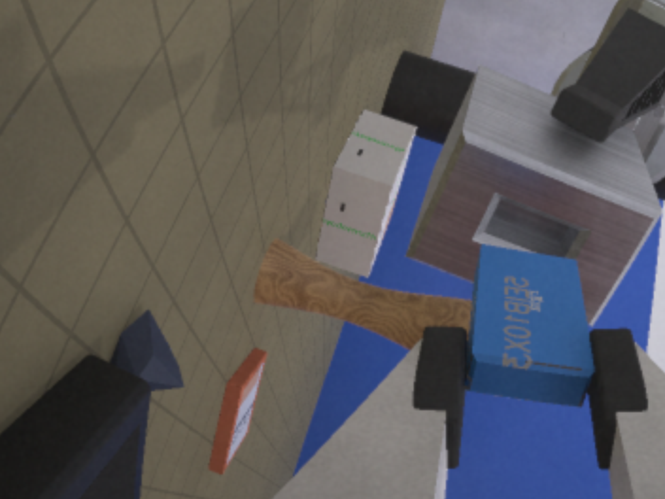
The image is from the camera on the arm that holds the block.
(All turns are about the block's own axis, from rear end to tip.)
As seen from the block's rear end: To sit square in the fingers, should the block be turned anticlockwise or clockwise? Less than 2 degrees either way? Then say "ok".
anticlockwise
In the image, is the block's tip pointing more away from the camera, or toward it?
away
